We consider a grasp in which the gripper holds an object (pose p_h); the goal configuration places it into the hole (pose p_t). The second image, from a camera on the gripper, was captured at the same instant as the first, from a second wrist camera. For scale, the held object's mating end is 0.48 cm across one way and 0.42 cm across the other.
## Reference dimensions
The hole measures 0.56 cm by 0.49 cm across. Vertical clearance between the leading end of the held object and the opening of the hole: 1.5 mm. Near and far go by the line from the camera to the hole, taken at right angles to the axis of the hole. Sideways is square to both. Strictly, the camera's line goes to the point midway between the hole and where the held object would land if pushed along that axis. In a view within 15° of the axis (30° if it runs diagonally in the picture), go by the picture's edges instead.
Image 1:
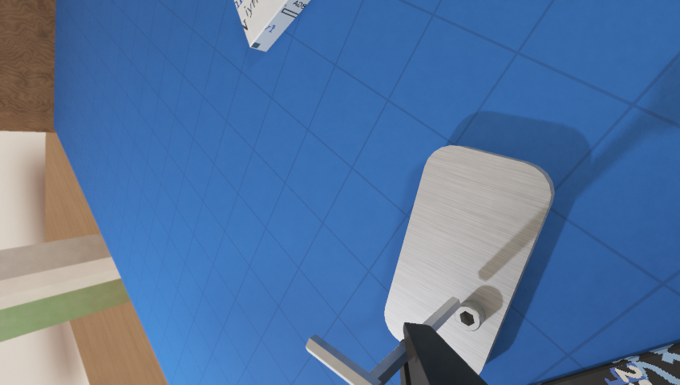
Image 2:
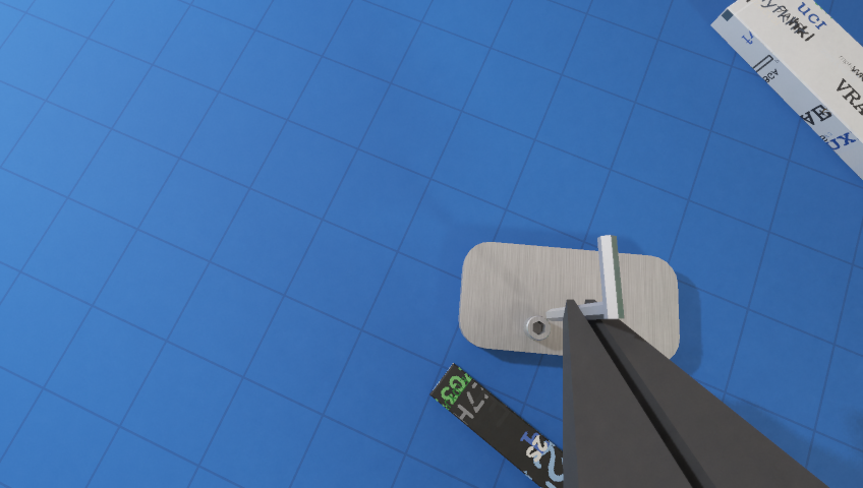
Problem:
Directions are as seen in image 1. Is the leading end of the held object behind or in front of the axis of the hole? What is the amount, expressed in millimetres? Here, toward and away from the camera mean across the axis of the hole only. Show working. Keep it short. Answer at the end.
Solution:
Image 1: tip at [454, 302], hole at [466, 318]
Image 2: tip at [551, 315], hole at [538, 328]
Let g be the gap along the axis, d the offset away from image 1's camera, and s the offset to the right in image 1
s ≈ -6.4 mm
In image 1 it looks -1.5 mm out along the axis: 0.52 g + 0.85 d + 0.04 s = -1.5
In image 2 it looks 4.9 mm out along the axis: 0.25 g - 0.89 d - 0.37 s = 4.9
Solving: g = 1.5 mm, d = -2.4 mm
=> 2.4 mm in front
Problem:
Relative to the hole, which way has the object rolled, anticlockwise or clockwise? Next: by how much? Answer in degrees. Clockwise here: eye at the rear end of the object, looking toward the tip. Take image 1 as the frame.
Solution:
5° anticlockwise
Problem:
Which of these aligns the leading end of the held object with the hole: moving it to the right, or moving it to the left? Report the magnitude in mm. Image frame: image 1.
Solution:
6.4 mm right
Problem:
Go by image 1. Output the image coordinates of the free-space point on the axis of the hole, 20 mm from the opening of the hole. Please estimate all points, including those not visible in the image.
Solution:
[445, 343]
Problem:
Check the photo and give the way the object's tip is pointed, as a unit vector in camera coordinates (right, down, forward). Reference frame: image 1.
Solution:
[0.65, -0.10, 0.76]
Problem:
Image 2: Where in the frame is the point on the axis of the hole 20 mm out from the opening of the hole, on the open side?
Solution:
[554, 328]
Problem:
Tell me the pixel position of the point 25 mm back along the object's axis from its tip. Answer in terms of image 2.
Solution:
[573, 313]
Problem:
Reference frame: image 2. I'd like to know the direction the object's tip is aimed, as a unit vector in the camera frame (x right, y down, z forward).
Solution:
[0.00, 0.20, 0.98]
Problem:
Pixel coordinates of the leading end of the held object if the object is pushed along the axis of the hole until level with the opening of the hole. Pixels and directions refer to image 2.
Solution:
[550, 315]
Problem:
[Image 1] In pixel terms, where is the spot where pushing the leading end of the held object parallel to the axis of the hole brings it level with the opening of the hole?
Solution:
[456, 301]
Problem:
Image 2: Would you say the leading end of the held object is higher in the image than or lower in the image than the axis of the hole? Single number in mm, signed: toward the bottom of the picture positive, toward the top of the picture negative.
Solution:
-4.7
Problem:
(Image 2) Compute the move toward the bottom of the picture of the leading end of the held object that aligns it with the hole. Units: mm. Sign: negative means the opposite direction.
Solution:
4.7
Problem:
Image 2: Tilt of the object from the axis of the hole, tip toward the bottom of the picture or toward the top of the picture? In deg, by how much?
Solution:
0°
